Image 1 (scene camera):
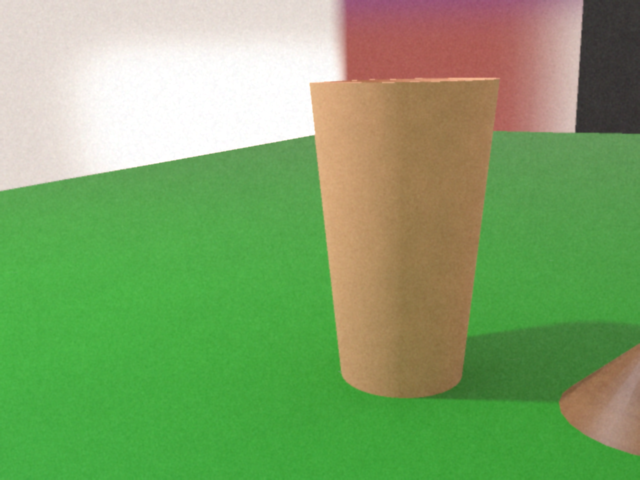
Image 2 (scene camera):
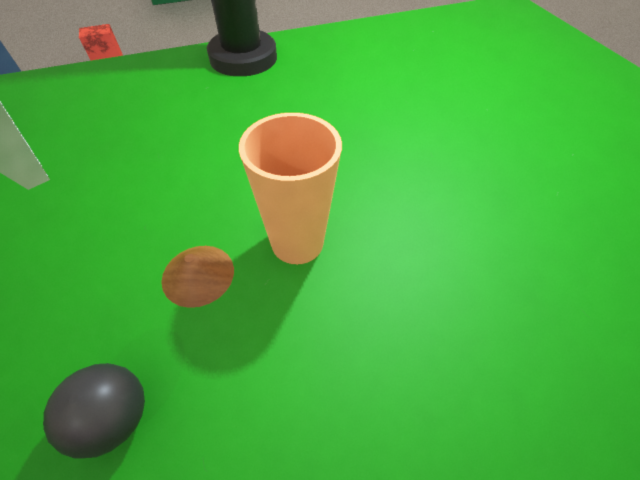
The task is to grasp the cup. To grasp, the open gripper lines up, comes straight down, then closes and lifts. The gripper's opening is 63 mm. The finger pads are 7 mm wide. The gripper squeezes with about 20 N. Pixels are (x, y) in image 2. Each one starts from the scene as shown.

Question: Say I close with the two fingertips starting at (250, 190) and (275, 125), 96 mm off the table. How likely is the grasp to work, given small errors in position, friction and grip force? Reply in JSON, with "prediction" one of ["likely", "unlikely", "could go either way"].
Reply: {"prediction": "could go either way"}

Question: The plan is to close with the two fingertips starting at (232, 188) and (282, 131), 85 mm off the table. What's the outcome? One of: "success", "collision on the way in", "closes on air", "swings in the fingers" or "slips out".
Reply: slips out
